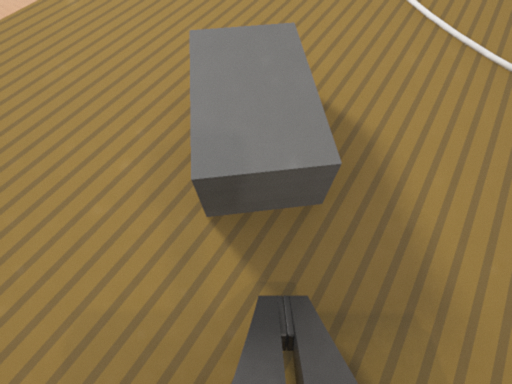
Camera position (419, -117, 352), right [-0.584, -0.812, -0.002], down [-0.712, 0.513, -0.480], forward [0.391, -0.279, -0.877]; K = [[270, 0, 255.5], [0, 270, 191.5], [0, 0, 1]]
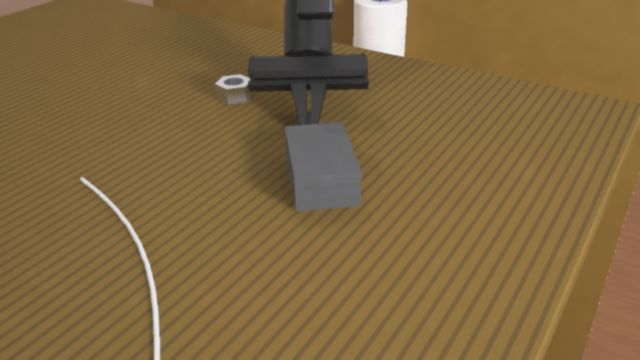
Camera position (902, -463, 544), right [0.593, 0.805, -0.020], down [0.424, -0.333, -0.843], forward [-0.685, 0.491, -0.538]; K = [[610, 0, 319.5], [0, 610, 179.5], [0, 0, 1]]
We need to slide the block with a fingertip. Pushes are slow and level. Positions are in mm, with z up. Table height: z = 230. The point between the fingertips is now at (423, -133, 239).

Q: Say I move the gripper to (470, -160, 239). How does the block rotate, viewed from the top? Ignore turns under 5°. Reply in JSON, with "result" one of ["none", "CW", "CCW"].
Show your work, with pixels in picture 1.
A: The push goes from (282, 302) to (265, 182).
In picture 1, it goes mostly up.
The center of mass is at (253, 113). Projected to the push's height, it's at (253, 124).
The push's line passes through the center of mass.
Pushing up, through the center of mass, slides it with almost no turn.
Answer: {"result": "none"}

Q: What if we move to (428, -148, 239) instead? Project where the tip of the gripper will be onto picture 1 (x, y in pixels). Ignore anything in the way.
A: (302, 267)

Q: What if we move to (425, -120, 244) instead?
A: (250, 318)

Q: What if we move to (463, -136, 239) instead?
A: (232, 219)

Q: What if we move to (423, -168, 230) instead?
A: (341, 256)
